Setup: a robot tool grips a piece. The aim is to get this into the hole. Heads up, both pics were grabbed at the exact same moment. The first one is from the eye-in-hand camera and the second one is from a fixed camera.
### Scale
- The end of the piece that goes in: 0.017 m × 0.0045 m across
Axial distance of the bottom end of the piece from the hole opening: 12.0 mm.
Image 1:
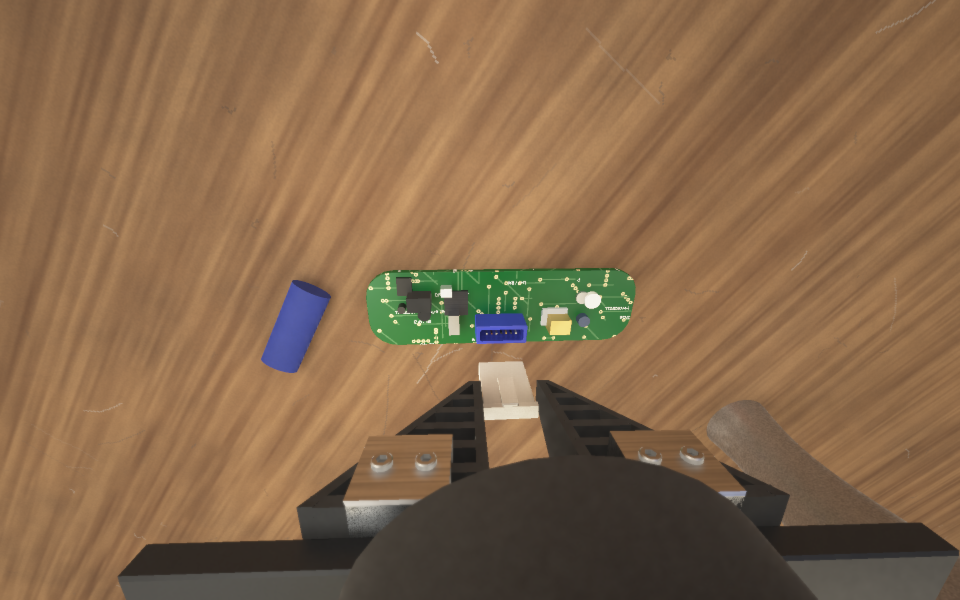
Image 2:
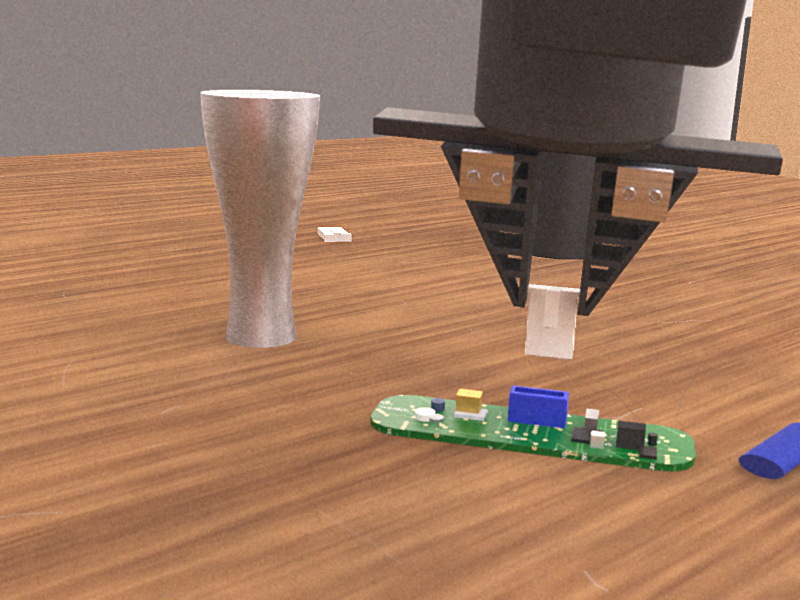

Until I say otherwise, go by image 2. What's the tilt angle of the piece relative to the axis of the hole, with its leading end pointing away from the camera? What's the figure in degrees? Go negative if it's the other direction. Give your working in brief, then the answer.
Leading end at [548, 355]
20 mm back along its center line: [553, 302]
If it were straight, that would be at [553, 302]
The difference has a component of 0.0 px away from the camera
At about 0.73 px/mm, that's 0.0 / 0.73 = 0.0 mm
Its back end leans asin(0.0 / 20) = 0° that way
Answer: 0

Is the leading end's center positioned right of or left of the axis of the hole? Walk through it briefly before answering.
Leading end at [548, 355], hole at [539, 392]
Gap along the axis ≈ 12.0 mm
Pushed straight in, it lands at [546, 386]
Its miss has a component of 6.4 px right
Scale that way ≈ 2.78 px/mm
Offset = 6.4 / 2.78 = 2.3 mm
Answer: Right

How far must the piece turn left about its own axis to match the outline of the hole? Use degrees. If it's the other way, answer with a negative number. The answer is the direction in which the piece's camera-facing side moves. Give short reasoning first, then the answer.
Across its leading end, its midline runs from [525, 352] to [572, 358]
Matched to the hole, that would run from [525, 352] to [572, 358]
So it's rolled about 0°
Answer: 0

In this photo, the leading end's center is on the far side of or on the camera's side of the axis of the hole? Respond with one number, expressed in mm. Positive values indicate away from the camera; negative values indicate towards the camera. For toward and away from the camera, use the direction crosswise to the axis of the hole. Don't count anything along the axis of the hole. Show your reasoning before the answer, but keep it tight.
Image 2: leading end at [548, 355], hole at [539, 392]
Image 1: leading end at [500, 366], hole at [501, 335]
Let g be the gap along the axis, d the offset away from image 2's camera, and s the offset to the right in image 2
s ≈ 2.3 mm
In image 2 it looks 13.5 mm out along the axis: 0.94 g + 0.35 d = 13.5
In image 1 it looks 11.3 mm out along the axis: 0.52 g + 0.84 d - 0.15 s = 11.3
Solving: g = 12.0 mm, d = 6.5 mm
Answer: 6.5

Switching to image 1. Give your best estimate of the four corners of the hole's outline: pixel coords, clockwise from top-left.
[480, 330], [523, 329], [523, 340], [480, 341]

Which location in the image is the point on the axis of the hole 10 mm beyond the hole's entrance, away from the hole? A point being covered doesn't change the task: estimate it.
[505, 348]

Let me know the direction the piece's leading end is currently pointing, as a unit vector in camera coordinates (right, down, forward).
[-0.07, -0.42, 0.90]

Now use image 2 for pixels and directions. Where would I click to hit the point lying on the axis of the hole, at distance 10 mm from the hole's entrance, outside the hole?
[541, 365]

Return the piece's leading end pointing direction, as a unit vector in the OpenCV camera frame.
[-0.04, 0.96, 0.27]

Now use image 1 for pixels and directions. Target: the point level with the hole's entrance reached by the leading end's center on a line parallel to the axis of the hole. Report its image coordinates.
[496, 349]

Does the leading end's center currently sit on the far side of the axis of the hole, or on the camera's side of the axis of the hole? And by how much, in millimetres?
Far side, 6.0 mm

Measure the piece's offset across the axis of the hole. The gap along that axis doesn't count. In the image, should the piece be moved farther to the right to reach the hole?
Yes

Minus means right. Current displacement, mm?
3.3 mm
